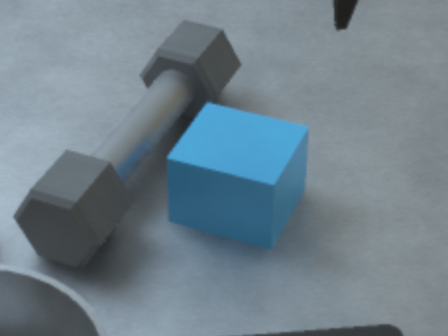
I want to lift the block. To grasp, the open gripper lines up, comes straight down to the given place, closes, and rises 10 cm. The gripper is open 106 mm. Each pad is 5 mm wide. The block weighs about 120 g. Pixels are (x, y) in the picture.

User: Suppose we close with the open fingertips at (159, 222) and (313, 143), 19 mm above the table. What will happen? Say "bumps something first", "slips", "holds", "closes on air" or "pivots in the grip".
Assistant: holds
